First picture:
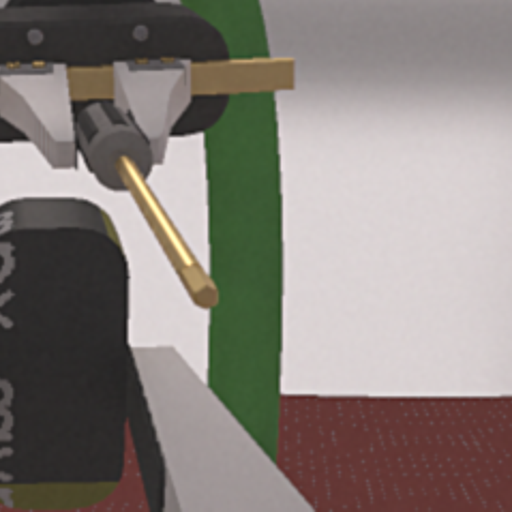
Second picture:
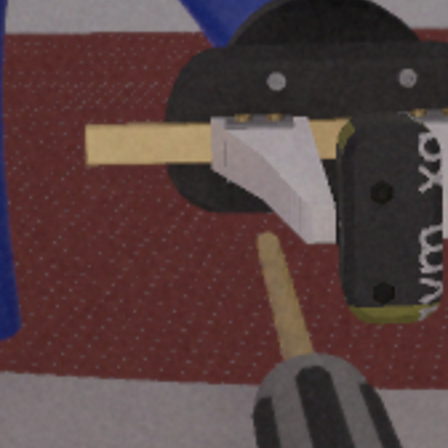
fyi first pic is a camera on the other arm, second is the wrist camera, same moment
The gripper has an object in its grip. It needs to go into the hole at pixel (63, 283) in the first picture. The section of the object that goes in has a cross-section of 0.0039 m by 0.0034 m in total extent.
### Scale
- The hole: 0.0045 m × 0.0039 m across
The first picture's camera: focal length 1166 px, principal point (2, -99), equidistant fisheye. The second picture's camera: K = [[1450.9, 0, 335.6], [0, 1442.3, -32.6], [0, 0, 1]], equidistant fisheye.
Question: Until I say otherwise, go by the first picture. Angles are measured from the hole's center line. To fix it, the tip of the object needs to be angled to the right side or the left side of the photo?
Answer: It needs to be angled to the left side.
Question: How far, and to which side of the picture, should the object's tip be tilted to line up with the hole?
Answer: 2° to the left
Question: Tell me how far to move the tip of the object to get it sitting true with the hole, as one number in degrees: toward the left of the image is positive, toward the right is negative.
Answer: 2°
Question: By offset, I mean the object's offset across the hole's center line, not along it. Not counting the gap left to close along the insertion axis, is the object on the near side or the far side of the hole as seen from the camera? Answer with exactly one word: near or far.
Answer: far
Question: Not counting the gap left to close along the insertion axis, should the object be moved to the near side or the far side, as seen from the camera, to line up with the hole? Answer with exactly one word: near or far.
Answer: near
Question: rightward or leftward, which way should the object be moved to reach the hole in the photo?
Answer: leftward
